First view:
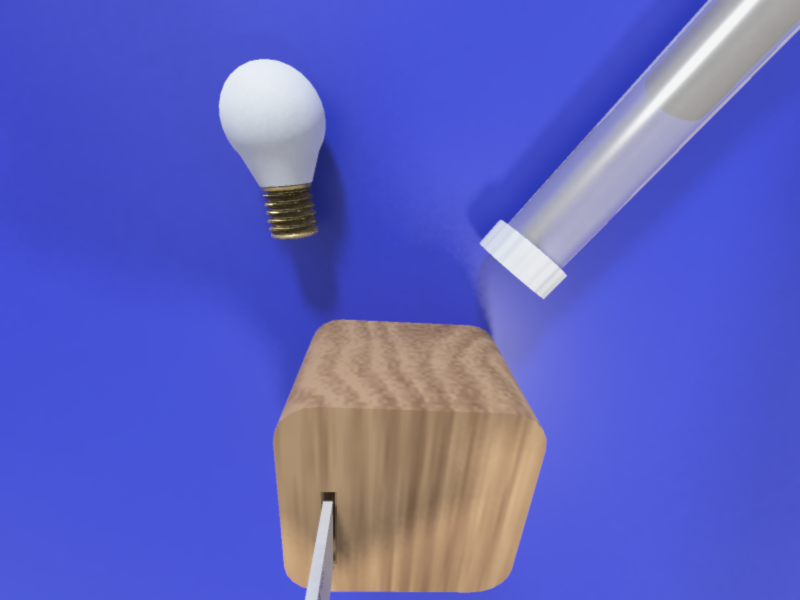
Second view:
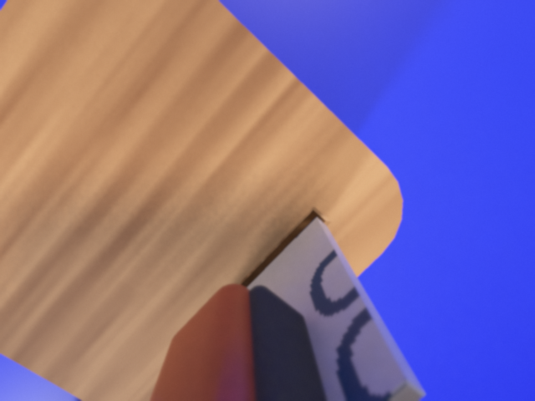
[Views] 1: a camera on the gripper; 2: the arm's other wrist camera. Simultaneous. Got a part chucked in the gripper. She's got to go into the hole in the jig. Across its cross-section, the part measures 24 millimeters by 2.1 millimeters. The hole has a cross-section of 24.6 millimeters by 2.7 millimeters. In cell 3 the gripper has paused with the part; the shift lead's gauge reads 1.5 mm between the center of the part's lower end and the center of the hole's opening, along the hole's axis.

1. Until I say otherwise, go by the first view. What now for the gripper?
It's lined up and straight, so push it straight in.
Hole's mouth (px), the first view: (329, 530)
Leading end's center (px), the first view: (328, 536)
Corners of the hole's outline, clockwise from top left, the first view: (322, 493), (334, 493), (335, 562), (324, 562)
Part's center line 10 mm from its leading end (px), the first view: (321, 581)
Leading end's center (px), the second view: (265, 277)
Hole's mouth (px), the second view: (264, 273)
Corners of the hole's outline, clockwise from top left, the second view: (313, 210), (326, 222), (218, 330), (206, 321)
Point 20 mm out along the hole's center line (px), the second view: (277, 364)
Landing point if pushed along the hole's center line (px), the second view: (264, 272)
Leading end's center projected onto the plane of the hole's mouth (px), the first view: (329, 530)
